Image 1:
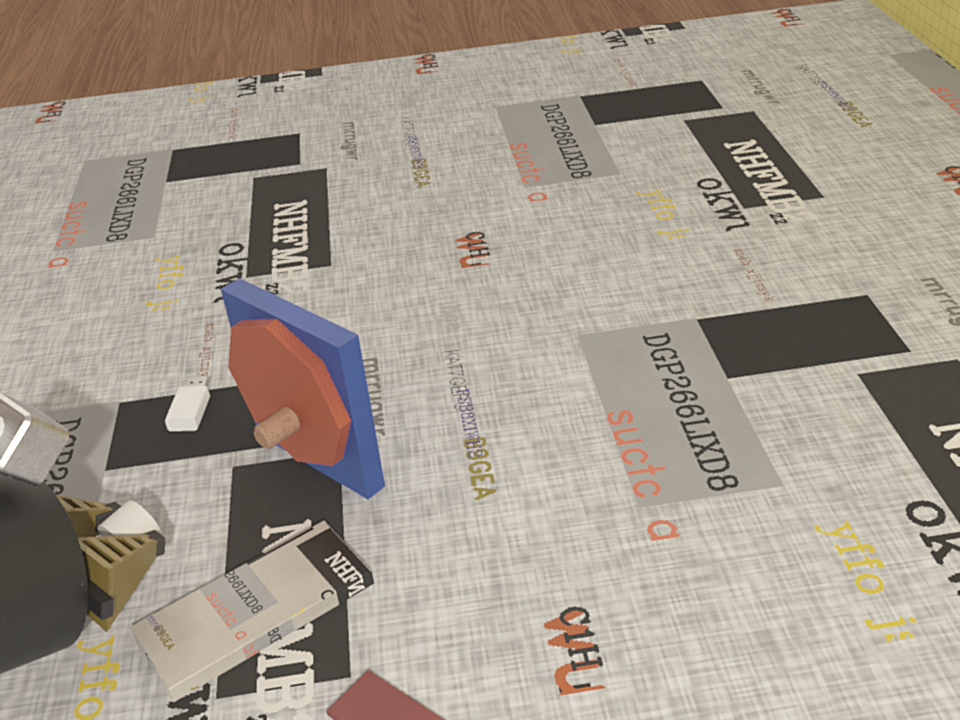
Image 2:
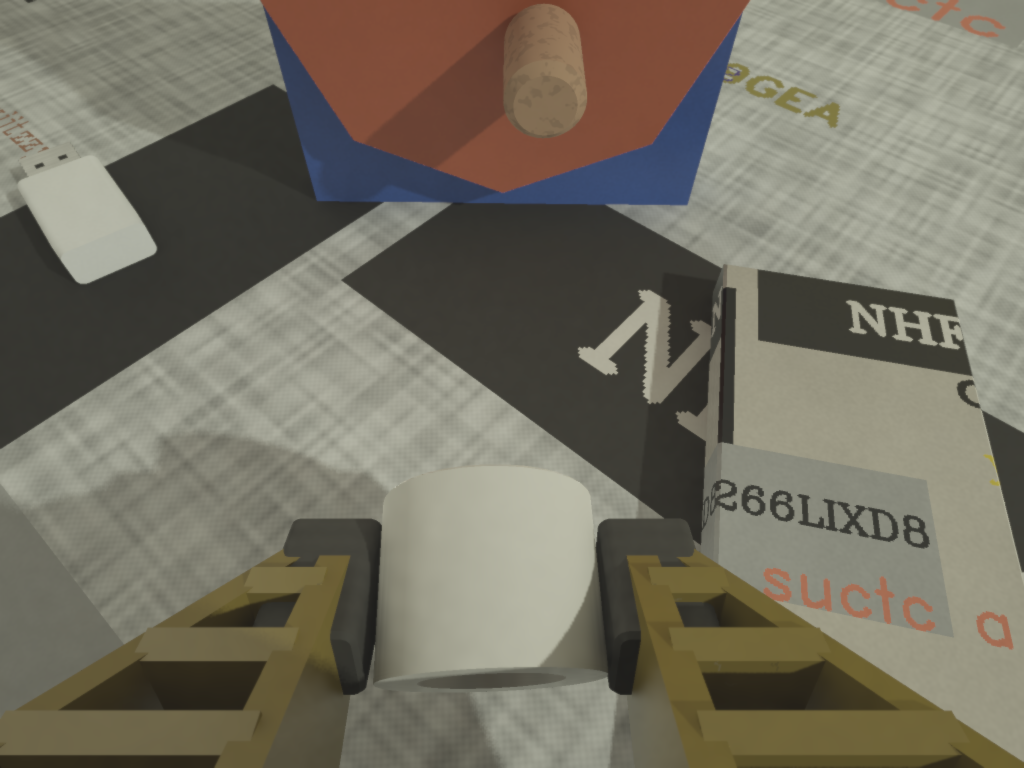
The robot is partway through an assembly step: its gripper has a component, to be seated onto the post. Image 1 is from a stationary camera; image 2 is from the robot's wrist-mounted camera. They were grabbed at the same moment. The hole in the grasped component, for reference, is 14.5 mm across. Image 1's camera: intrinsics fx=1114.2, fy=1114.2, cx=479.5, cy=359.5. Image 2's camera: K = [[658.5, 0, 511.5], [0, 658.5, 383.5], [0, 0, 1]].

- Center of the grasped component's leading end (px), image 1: x=145, y=518
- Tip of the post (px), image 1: x=260, y=439
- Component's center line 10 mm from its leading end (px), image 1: x=128, y=532
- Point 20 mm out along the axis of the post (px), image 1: x=229, y=460
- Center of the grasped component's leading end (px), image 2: x=487, y=502
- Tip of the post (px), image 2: x=545, y=106
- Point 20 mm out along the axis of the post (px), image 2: x=549, y=185
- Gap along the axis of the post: 6.66 cm
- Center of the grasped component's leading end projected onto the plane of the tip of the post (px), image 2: x=496, y=144
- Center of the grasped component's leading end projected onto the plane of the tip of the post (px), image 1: x=253, y=443

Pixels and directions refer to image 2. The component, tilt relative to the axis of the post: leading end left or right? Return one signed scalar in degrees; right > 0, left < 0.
-2

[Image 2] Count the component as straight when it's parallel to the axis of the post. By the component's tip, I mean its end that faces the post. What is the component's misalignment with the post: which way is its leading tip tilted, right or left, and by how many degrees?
Left, 2 degrees

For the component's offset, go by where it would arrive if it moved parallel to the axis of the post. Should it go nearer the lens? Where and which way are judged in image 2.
Yes

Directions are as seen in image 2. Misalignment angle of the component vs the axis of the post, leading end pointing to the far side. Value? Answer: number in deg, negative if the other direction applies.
-6

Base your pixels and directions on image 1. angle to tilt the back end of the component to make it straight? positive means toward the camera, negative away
+2°

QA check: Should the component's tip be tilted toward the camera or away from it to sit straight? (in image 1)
The tip should be tilted 2° away from the camera.
